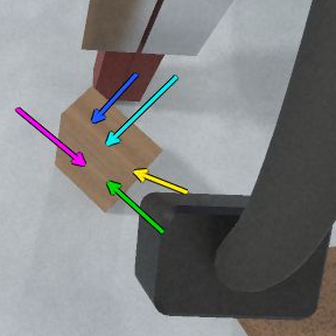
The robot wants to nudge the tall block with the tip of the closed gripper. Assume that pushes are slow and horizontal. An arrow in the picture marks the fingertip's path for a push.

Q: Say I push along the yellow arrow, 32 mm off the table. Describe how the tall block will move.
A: It slides along with almost no turn.
